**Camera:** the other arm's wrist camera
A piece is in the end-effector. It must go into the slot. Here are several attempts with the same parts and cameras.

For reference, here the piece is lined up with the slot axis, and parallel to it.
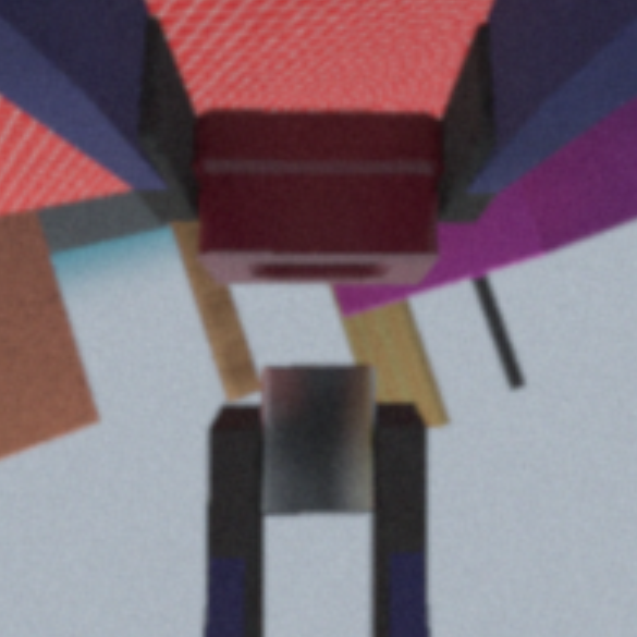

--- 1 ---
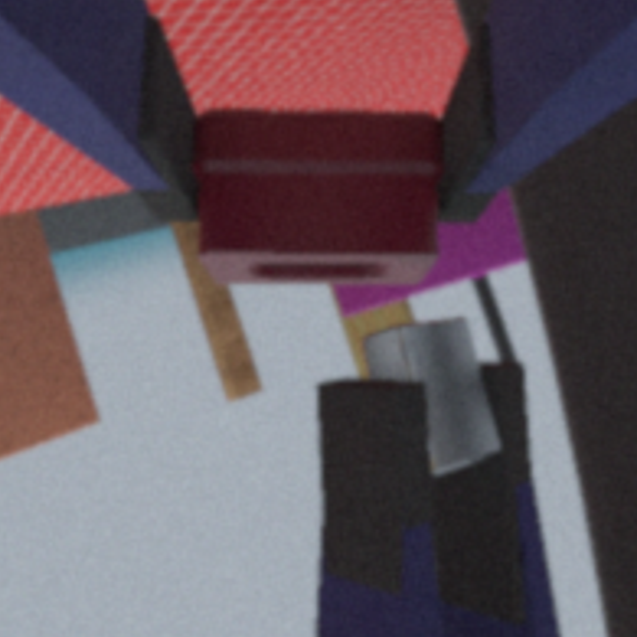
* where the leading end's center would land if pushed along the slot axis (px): [413, 267]
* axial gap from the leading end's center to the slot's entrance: 0.0100 m

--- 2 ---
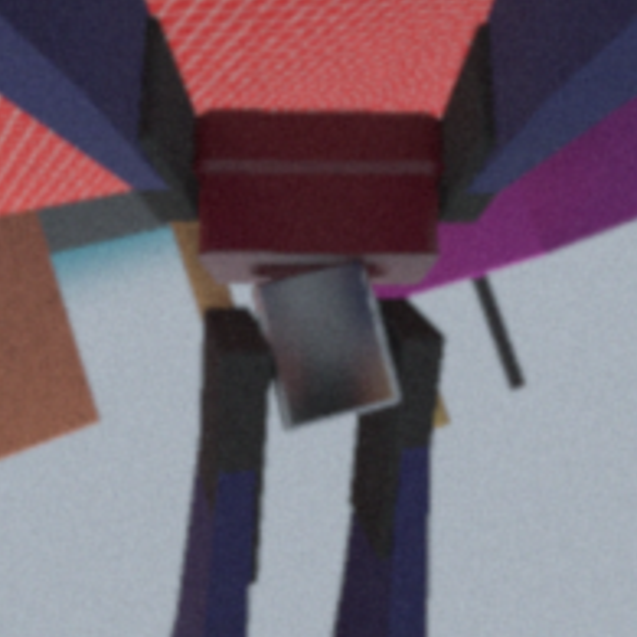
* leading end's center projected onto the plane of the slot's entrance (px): [307, 261]
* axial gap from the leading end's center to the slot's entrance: 0.0023 m

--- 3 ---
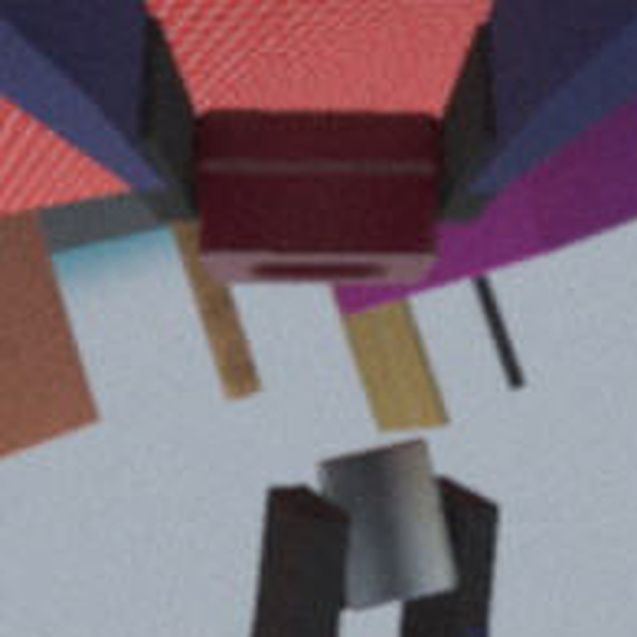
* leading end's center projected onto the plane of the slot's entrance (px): [368, 273]
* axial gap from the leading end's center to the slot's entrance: 0.0298 m

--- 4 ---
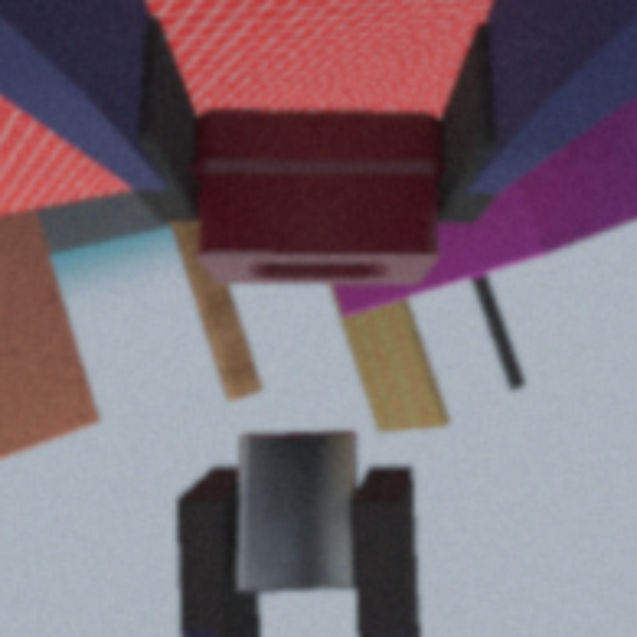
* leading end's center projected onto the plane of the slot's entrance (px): [300, 269]
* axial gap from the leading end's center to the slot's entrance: 0.0267 m

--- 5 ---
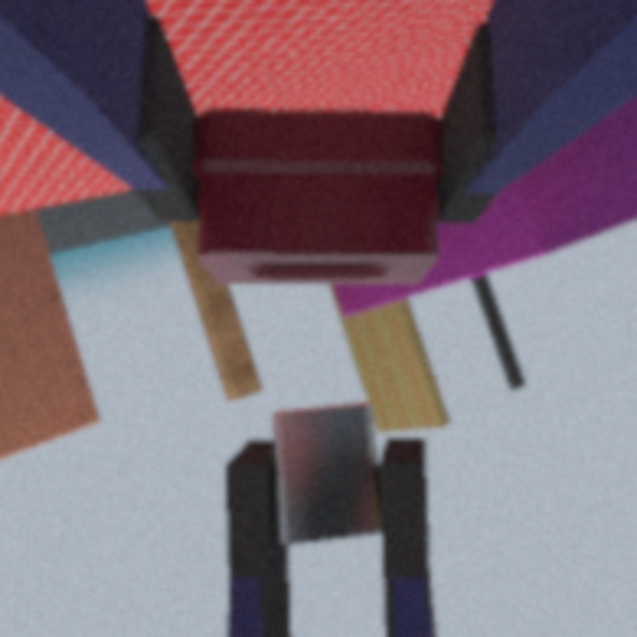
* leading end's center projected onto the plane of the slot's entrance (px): [323, 288]
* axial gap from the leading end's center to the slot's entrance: 0.0229 m

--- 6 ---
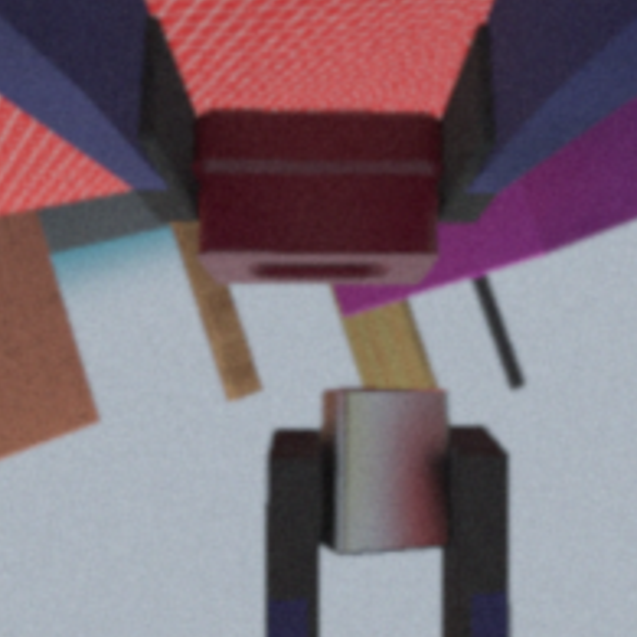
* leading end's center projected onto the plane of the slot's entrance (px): [383, 260]
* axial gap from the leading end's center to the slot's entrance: 0.0204 m

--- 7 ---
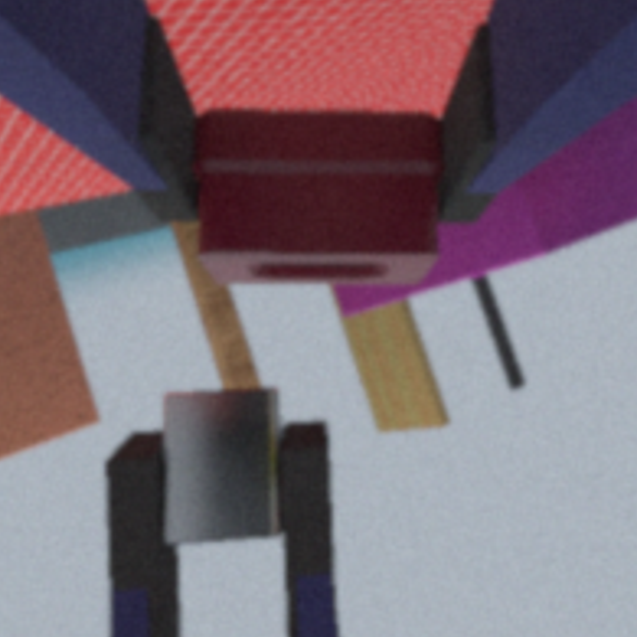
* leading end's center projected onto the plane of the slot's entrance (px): [227, 272]
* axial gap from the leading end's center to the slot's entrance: 0.0200 m
